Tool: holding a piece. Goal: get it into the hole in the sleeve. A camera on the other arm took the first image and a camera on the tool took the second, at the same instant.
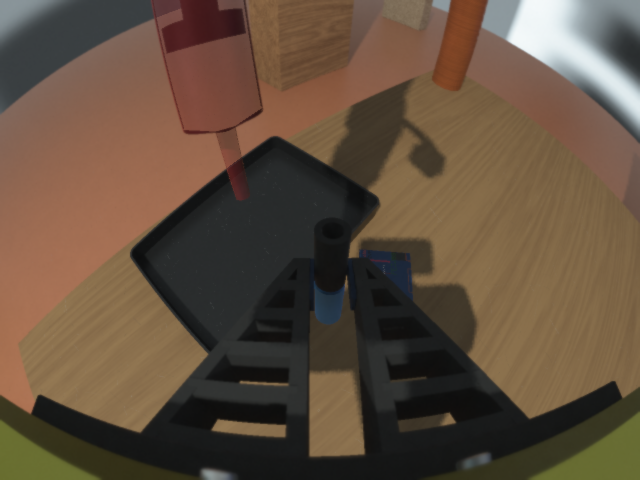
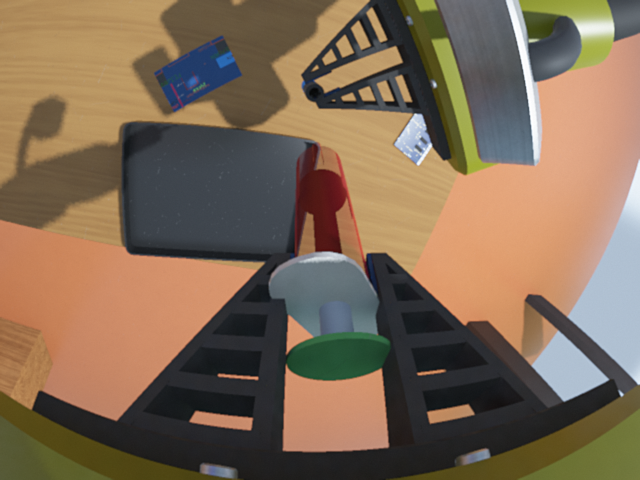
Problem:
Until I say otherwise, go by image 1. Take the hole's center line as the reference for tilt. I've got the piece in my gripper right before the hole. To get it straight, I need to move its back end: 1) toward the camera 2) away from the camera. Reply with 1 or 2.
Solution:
1
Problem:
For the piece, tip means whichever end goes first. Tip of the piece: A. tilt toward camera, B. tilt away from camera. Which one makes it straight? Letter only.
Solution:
B
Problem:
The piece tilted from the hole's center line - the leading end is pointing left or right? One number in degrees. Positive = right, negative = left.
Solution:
4
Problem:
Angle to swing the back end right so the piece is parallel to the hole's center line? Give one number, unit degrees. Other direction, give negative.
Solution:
4
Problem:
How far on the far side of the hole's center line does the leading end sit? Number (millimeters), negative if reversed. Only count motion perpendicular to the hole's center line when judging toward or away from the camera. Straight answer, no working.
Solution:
15
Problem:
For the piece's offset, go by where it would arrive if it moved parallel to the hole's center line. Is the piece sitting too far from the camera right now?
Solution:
Yes
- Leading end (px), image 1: [243, 196]
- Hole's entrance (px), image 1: [332, 230]
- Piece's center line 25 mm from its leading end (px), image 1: [221, 113]
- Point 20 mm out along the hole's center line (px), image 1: [336, 164]
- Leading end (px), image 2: [316, 145]
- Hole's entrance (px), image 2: [314, 93]
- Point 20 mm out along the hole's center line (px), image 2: [319, 98]
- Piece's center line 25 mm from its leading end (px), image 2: [319, 167]
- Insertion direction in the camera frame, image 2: [-0.11, -0.58, 0.81]
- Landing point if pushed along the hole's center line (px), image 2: [316, 144]
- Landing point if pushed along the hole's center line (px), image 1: [244, 202]
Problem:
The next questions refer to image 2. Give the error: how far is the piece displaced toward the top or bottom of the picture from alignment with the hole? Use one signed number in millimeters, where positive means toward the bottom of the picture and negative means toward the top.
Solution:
+28 mm
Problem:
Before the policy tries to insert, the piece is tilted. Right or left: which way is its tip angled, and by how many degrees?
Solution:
Right, 3 degrees
